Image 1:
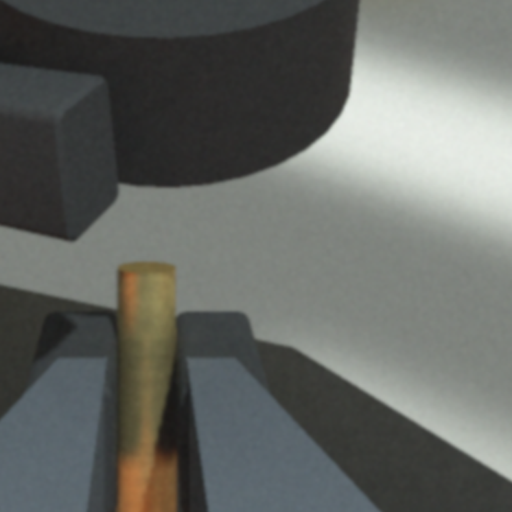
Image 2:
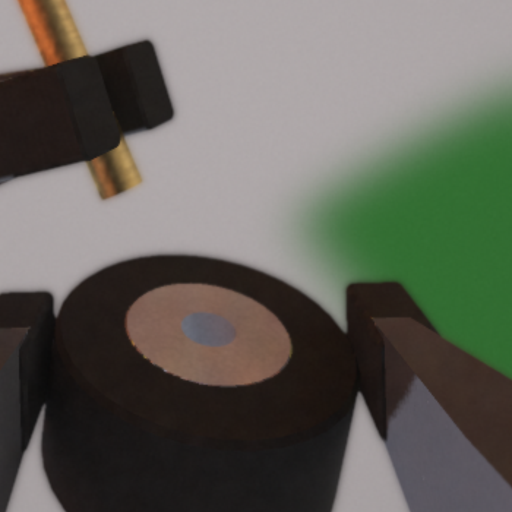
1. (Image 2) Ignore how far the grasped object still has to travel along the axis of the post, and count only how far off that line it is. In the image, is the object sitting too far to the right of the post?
Yes
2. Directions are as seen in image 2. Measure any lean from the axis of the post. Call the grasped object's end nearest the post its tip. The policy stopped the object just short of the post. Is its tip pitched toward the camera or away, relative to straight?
Its tip is pitched toward the camera.
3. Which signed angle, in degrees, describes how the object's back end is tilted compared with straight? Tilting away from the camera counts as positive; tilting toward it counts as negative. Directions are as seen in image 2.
+22°
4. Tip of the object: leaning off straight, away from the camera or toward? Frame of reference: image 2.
Toward
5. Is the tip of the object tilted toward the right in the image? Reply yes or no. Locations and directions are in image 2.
yes
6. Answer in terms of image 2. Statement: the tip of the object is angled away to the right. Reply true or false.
true
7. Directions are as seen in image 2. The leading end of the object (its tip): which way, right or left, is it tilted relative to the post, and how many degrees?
Right, 29°
